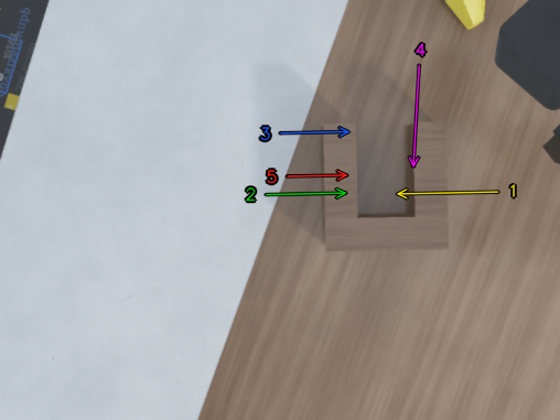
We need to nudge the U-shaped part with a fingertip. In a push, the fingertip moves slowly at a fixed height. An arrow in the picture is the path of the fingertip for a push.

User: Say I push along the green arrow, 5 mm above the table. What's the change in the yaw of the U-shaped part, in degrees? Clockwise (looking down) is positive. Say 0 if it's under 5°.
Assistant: 0
